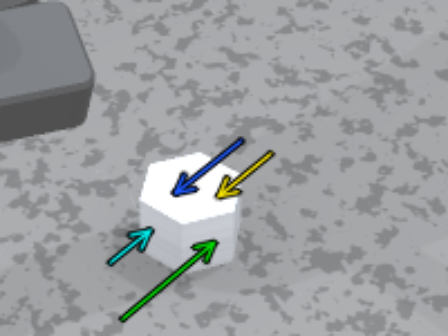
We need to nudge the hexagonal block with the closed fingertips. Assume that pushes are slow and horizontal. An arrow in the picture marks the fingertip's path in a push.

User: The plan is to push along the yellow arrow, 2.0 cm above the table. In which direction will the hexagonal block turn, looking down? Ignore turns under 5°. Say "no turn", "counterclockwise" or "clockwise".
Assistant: clockwise
